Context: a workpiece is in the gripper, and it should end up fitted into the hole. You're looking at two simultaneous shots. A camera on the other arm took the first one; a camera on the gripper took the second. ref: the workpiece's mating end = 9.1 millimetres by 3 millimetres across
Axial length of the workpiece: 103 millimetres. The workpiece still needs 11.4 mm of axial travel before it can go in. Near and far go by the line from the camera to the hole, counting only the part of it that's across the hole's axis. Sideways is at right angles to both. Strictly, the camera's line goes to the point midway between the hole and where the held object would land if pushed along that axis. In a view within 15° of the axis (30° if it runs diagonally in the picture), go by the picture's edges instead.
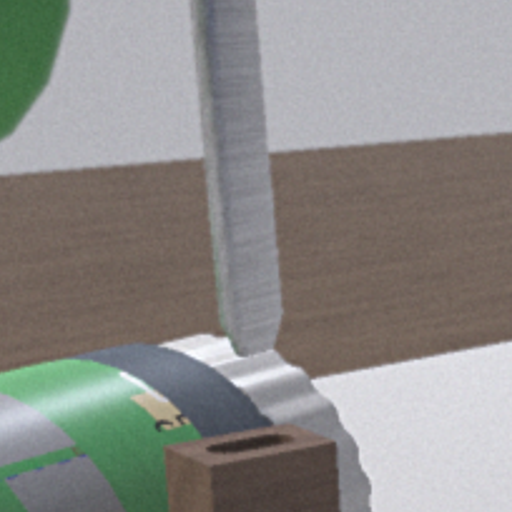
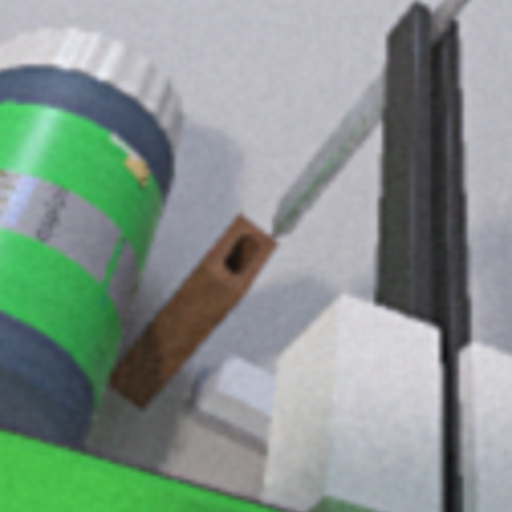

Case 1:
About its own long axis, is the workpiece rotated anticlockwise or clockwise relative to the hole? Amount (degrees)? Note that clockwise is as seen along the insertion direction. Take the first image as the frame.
anticlockwise, 22 deg
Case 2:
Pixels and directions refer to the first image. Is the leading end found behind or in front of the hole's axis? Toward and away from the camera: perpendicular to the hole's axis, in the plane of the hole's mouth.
in front
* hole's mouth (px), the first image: (251, 443)
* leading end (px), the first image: (254, 352)
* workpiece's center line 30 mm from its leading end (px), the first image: (230, 87)
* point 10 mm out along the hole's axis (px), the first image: (244, 361)
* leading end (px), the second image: (276, 226)
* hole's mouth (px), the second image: (241, 253)
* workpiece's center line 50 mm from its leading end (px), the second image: (408, 61)
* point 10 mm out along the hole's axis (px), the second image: (265, 226)
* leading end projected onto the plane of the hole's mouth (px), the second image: (249, 258)
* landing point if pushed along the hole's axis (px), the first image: (261, 446)
